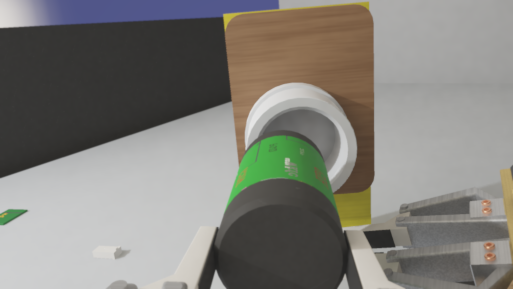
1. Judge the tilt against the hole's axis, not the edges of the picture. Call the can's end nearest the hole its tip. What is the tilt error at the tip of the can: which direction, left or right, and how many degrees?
Right, 3°
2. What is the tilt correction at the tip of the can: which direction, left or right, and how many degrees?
Left, 3°
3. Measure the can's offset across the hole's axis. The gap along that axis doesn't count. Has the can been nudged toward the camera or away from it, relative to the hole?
Away from it
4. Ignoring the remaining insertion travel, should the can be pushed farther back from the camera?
No.
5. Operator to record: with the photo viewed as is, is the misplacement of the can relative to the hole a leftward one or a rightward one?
Leftward
